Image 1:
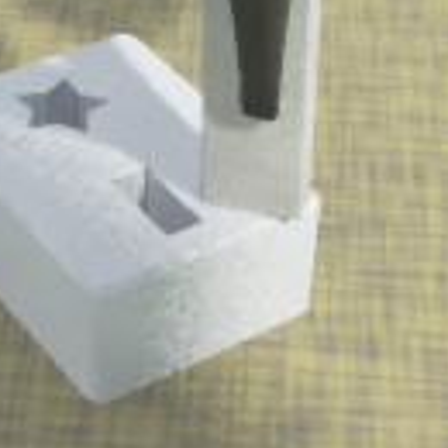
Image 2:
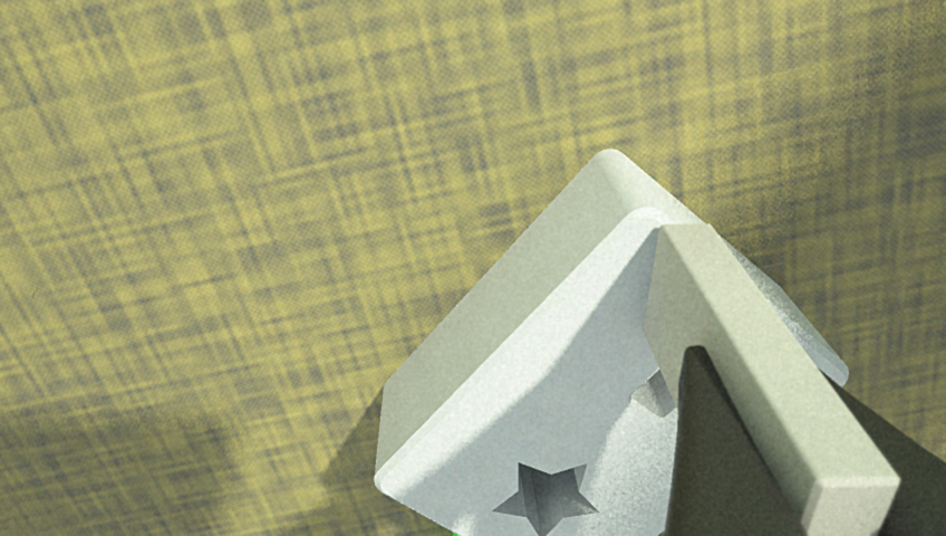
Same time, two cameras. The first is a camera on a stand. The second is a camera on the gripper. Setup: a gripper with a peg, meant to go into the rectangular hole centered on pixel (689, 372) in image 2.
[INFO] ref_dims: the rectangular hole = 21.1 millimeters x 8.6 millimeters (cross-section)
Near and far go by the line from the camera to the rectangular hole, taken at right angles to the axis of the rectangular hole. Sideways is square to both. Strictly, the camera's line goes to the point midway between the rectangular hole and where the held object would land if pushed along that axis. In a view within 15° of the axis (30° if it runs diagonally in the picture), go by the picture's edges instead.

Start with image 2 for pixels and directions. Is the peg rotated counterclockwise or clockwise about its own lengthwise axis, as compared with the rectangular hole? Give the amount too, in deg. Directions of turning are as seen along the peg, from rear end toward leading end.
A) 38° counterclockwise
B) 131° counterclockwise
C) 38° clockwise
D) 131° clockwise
A

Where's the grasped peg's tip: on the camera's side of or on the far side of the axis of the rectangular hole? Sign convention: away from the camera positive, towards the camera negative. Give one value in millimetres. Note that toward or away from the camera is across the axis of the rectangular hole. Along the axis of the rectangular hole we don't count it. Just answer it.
-19.3
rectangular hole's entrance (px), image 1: [156, 198]
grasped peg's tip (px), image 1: [255, 200]
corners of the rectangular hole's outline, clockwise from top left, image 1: [110, 178], [146, 165], [204, 219], [168, 234]
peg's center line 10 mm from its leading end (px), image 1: [257, 161]
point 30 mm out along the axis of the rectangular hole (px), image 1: [160, 75]
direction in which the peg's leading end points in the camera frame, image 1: [-0.03, 0.78, 0.62]
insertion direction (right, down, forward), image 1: [-0.07, 0.78, 0.62]
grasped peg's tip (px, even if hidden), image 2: [675, 278]
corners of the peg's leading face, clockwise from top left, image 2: [662, 225], [707, 225], [686, 328], [645, 328]
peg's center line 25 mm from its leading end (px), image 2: [728, 372]
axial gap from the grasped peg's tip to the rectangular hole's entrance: 0.5 mm
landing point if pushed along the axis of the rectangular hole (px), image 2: [674, 277]
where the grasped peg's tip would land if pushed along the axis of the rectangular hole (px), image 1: [255, 202]

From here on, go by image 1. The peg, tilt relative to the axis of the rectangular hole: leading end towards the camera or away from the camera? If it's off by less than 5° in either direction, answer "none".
none
